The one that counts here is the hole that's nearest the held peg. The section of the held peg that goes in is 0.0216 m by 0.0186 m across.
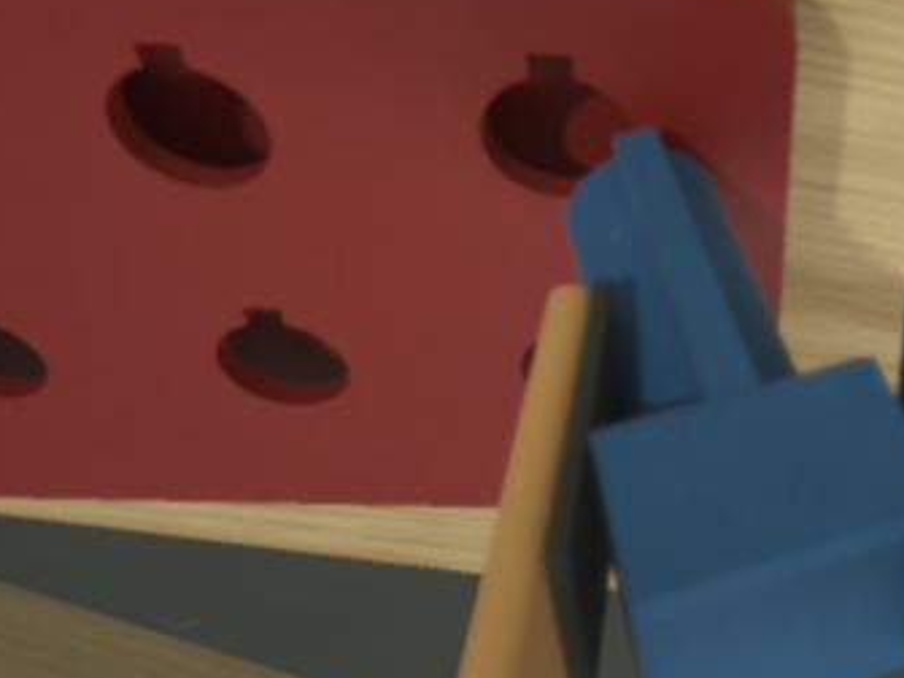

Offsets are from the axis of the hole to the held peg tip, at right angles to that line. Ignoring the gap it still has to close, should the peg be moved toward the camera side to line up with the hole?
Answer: Yes

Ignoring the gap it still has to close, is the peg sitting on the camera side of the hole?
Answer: No

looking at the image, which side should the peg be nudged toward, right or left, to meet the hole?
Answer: left

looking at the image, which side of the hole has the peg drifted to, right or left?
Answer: right

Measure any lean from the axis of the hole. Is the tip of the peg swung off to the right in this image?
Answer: No.

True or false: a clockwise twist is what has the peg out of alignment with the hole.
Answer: False

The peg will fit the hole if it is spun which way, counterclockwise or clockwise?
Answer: clockwise

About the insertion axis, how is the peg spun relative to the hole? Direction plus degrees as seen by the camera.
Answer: CCW 2°
